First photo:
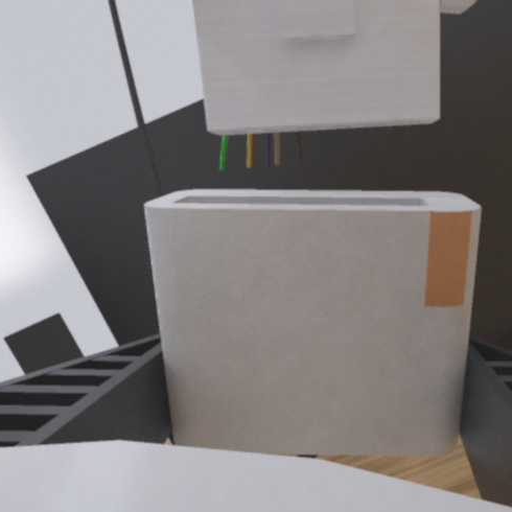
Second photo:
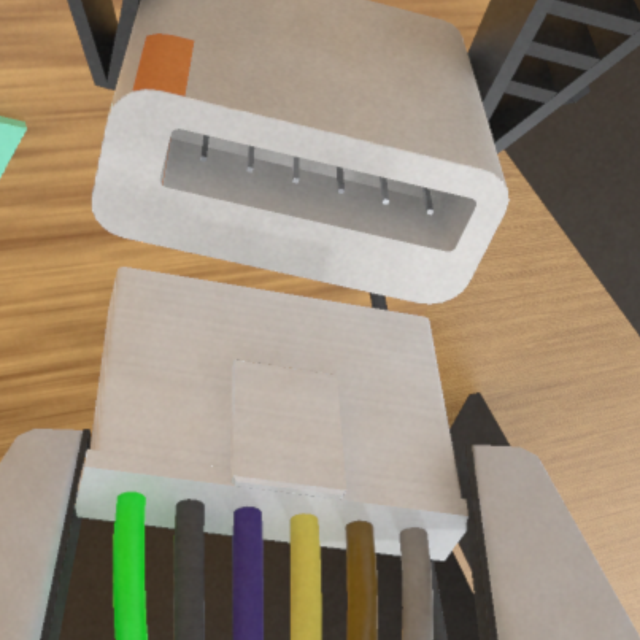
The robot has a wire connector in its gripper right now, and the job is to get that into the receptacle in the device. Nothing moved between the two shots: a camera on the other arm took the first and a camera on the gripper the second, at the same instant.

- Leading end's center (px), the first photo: [324, 127]
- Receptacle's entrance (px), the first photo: [302, 200]
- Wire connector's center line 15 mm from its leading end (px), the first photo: [318, 31]
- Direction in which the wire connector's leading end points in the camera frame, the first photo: [0.05, 0.96, 0.27]
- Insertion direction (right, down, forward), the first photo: [-0.01, 0.94, 0.34]
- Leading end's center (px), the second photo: [270, 314]
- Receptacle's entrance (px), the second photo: [318, 192]
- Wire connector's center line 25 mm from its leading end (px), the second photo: [275, 490]
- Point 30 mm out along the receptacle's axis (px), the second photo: [325, 363]
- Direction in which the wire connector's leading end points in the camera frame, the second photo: [-0.02, -0.67, 0.74]
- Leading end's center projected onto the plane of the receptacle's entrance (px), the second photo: [271, 258]
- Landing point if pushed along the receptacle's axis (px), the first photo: [324, 191]
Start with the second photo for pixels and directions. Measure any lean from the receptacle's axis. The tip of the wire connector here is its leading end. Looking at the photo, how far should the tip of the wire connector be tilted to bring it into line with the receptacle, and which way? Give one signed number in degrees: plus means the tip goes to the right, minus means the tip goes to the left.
2.1°
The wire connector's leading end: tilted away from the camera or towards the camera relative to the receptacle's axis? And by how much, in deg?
Towards, 5.4°
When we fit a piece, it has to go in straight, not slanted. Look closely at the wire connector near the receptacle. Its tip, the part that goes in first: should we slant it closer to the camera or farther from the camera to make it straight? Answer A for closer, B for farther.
B
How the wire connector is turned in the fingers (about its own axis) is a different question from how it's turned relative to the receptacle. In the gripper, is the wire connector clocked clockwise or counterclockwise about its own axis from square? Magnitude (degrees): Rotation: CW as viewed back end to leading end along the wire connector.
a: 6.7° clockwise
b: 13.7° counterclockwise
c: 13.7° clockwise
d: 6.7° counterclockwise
c
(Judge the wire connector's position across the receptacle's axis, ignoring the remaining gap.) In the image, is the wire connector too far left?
Yes
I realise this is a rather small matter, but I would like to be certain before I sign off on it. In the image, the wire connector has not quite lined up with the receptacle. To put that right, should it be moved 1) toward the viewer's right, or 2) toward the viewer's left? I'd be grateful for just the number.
1
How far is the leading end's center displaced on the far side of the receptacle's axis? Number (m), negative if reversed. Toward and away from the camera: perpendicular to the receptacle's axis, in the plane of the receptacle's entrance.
0.0105
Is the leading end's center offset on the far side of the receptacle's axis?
Yes
